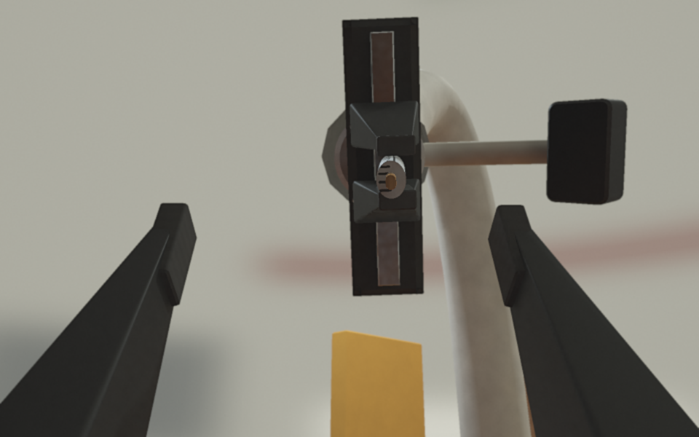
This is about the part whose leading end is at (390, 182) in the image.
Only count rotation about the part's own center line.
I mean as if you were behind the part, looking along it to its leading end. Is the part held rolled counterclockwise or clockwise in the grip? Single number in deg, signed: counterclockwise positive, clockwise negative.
-1
